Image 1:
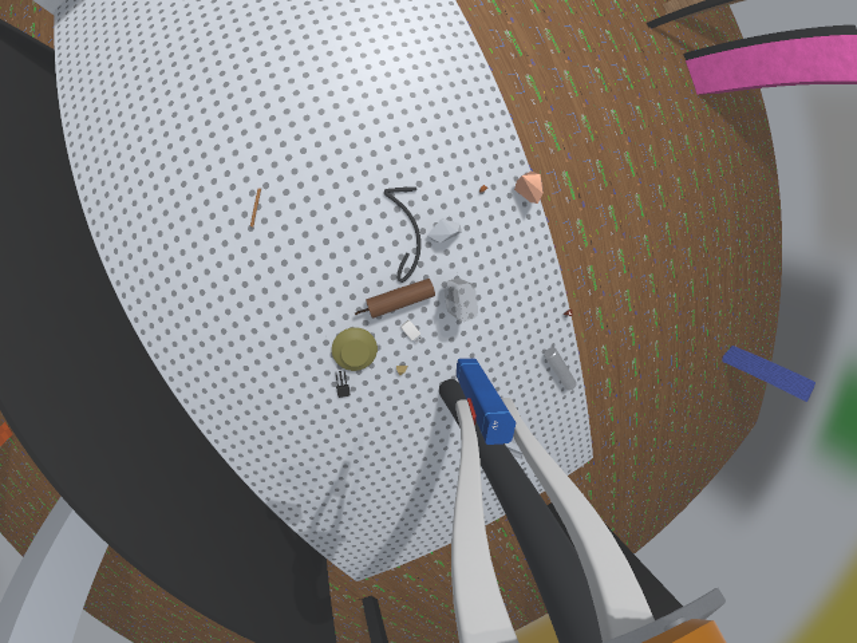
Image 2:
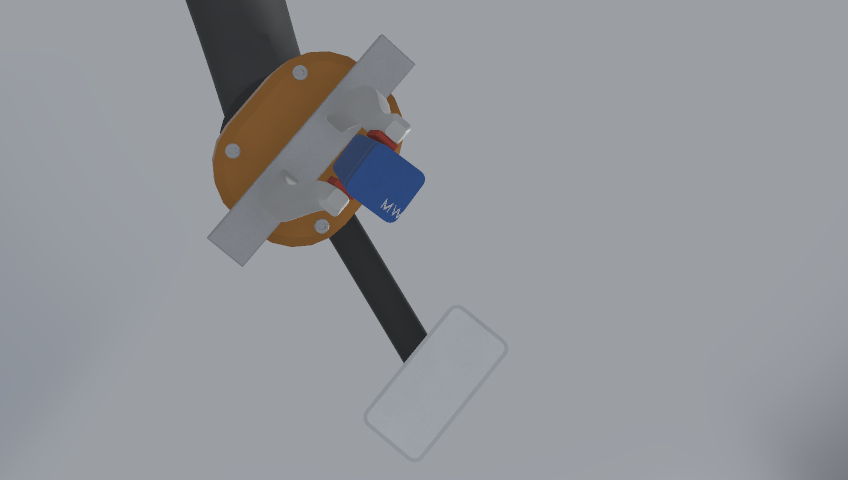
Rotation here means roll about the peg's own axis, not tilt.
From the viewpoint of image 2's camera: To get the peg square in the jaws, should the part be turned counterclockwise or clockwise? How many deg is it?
4 degrees clockwise

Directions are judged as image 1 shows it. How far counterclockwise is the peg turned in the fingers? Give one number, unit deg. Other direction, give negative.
-4
